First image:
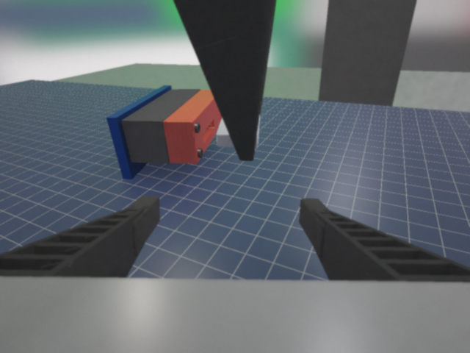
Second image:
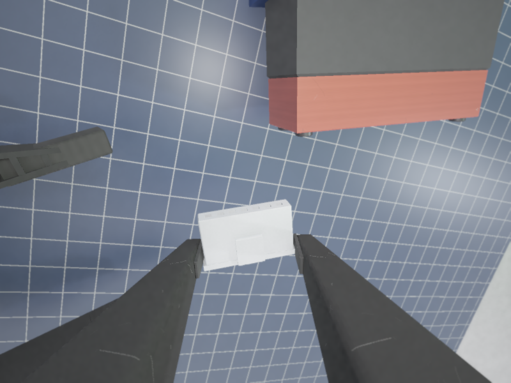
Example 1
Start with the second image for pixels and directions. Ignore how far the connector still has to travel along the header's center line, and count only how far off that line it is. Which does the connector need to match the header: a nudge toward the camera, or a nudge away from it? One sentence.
It needs a nudge away from the camera.

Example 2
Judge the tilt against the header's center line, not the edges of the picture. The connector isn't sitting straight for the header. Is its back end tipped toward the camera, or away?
Away

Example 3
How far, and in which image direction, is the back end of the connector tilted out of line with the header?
3° to the right

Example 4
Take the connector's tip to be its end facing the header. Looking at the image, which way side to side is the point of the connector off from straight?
Left

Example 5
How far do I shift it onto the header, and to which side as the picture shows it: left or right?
40.6 mm to the right
